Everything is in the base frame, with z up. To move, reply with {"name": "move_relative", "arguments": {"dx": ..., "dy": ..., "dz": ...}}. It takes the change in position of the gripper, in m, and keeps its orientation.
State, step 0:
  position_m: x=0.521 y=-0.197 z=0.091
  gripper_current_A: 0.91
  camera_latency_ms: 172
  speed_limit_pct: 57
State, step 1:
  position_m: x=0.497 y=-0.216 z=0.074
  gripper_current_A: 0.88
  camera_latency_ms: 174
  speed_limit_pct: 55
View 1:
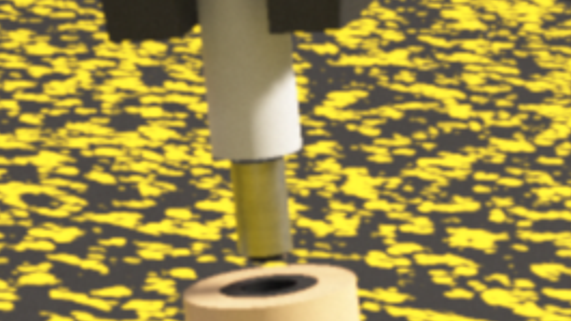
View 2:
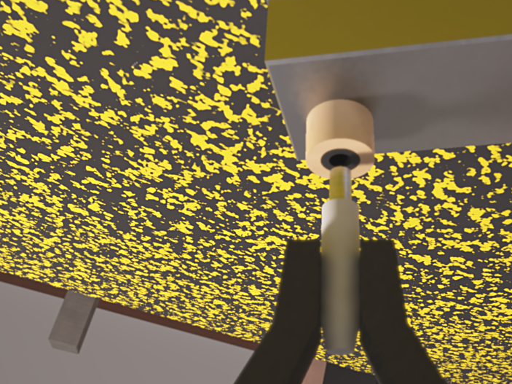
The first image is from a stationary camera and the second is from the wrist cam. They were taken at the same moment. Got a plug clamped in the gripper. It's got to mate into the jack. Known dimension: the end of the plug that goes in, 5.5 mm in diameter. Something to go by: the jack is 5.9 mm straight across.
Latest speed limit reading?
55%

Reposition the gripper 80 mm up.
{"name": "move_relative", "arguments": {"dx": 0.000, "dy": 0.000, "dz": 0.080}}

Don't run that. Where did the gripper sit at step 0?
x=0.521 y=-0.197 z=0.091
